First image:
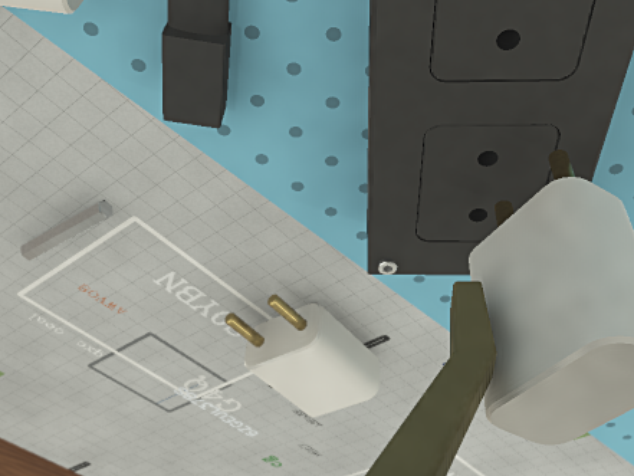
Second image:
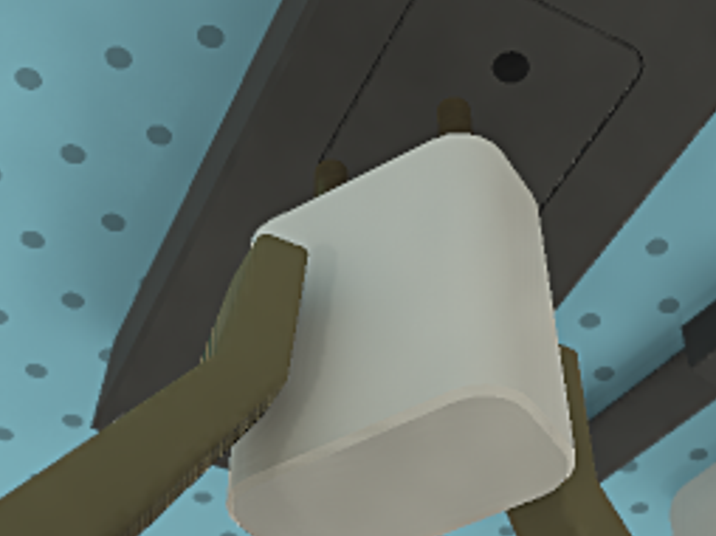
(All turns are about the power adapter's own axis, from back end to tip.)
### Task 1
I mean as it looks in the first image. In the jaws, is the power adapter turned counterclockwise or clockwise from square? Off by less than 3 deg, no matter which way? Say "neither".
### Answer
clockwise
